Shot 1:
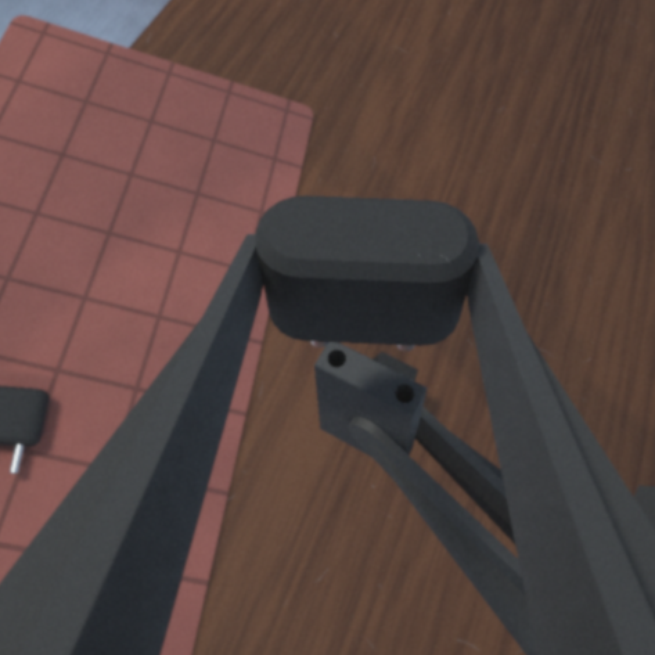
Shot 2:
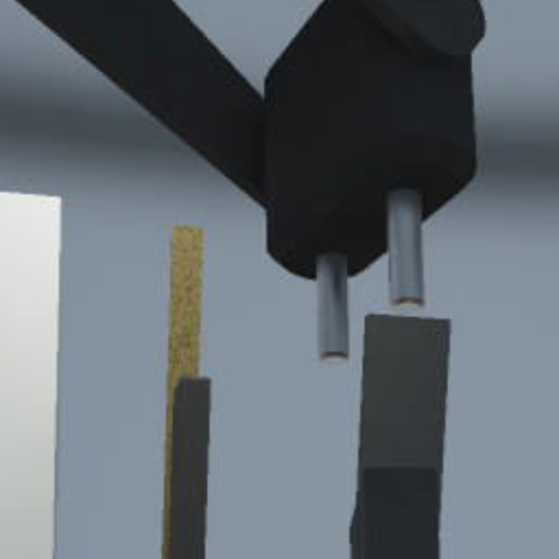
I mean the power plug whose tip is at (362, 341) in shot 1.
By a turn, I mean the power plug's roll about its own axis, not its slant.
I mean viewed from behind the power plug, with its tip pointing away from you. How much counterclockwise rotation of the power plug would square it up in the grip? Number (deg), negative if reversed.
0
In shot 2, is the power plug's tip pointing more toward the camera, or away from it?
toward
